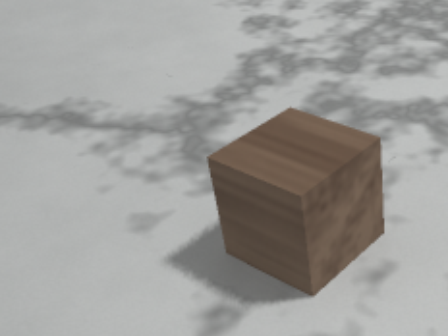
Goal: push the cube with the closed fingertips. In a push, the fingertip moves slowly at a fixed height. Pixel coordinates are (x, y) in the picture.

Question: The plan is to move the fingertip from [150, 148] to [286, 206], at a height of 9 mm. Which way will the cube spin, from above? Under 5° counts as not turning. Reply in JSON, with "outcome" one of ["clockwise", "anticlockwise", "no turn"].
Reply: {"outcome": "no turn"}
